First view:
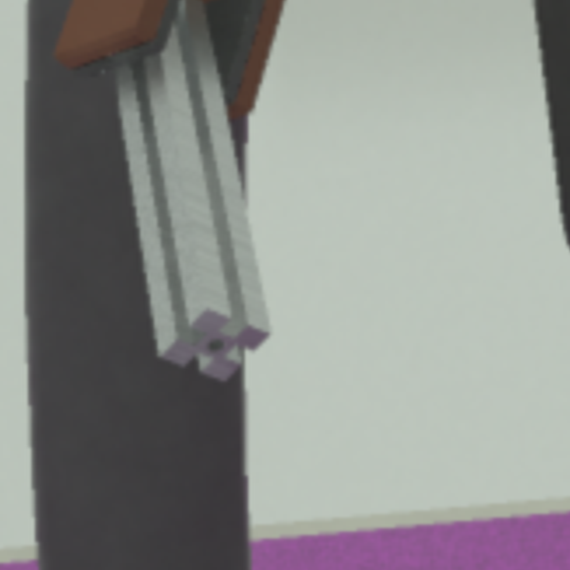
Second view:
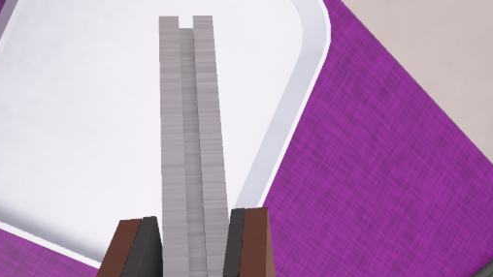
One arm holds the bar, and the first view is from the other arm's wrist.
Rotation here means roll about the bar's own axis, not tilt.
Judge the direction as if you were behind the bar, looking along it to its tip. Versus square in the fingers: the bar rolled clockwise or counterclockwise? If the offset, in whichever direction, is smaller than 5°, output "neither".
Clockwise

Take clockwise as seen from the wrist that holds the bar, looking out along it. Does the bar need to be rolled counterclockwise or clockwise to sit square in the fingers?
Counterclockwise

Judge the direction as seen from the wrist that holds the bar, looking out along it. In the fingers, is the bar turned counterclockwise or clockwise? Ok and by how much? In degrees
Clockwise, 9.1°
